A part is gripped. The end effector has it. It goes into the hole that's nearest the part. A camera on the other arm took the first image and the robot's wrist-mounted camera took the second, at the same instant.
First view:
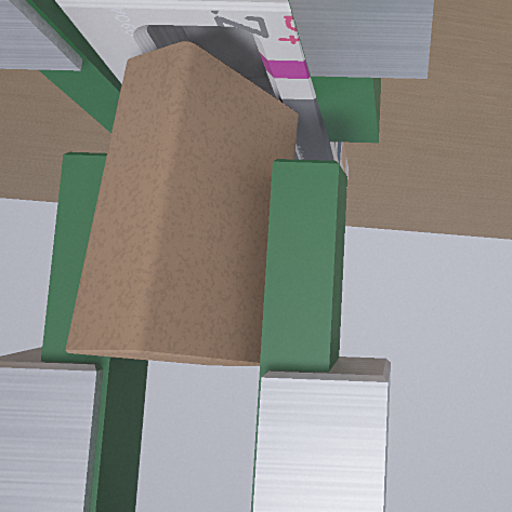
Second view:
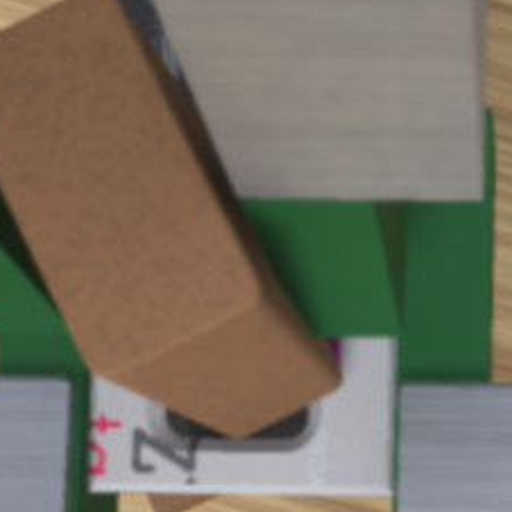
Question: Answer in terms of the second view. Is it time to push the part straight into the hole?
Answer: No. Swing the part's tail end 2.6° down in the image, pivoting on its tip. Turn it 27.7° clockwise, as seen from its tail end. Then guide it straight in.
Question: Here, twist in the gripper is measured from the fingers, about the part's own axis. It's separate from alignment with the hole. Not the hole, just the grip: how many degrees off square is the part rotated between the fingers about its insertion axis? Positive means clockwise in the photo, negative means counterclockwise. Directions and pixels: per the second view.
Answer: -27.7°
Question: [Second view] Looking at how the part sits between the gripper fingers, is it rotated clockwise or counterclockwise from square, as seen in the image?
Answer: Counterclockwise
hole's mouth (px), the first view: [220, 85]
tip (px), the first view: [219, 89]
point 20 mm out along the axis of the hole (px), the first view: [207, 169]
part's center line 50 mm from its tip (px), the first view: [184, 322]
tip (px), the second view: [235, 302]
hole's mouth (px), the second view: [236, 303]
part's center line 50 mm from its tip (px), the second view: [123, 198]
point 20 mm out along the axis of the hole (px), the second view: [198, 277]
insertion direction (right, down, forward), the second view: [0.01, 0.03, 1.00]
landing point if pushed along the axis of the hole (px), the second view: [236, 303]
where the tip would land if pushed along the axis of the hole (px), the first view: [220, 85]
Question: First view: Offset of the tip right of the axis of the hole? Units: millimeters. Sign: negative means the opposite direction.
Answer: 0
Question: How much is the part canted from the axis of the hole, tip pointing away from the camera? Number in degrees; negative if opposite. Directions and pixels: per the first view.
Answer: -2.6
